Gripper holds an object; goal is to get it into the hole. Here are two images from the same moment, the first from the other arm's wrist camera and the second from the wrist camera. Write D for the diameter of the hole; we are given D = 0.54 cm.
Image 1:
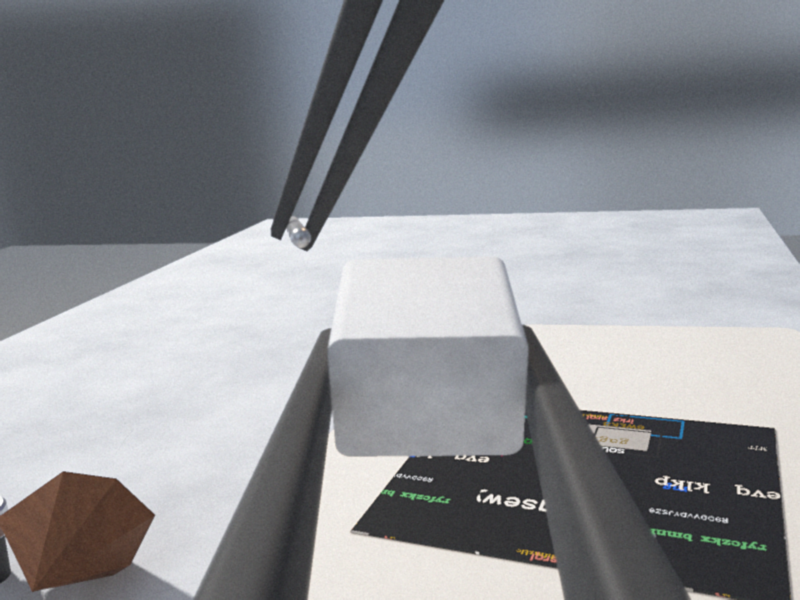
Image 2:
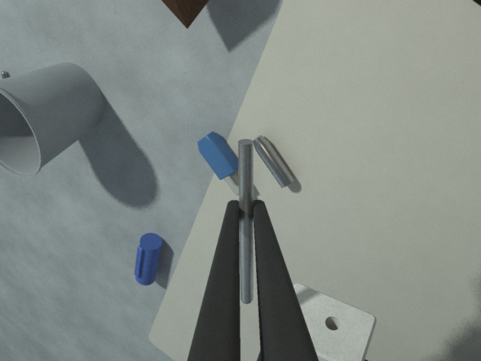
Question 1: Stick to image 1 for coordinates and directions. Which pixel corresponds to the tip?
(300, 238)
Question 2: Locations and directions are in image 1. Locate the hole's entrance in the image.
(435, 314)
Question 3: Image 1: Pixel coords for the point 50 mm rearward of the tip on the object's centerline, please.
(293, 225)
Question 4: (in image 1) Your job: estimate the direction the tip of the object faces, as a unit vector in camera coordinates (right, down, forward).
[0.17, 0.15, -0.97]
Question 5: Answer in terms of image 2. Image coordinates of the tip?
(246, 302)
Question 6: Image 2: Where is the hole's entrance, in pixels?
(332, 323)
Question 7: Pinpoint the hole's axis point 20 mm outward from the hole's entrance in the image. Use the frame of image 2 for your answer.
(342, 294)
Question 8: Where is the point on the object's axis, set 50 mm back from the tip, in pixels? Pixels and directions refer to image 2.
(245, 169)
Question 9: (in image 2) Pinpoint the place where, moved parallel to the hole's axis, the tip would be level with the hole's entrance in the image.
(245, 319)
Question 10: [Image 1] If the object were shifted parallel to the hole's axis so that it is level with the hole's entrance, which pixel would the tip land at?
(293, 260)
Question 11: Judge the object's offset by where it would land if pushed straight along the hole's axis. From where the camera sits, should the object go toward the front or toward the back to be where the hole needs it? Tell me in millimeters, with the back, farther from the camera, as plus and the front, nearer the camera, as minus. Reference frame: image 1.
+8 mm
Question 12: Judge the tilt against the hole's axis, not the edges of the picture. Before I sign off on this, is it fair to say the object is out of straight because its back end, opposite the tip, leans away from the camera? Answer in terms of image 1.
Yes
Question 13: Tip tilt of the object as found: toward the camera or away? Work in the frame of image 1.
As found, the tip is tilted 19° toward the camera.
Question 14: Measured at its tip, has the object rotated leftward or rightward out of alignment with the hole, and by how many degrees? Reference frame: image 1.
Rightward, 8°
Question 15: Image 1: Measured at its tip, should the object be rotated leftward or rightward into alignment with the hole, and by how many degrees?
Leftward, 8°
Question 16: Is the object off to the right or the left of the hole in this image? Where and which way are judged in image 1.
The left
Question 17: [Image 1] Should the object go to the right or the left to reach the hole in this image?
The right
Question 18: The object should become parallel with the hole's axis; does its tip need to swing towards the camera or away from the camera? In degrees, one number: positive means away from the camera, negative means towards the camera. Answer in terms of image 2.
19
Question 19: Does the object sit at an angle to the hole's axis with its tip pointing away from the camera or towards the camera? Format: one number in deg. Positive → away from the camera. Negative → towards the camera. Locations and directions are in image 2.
-19
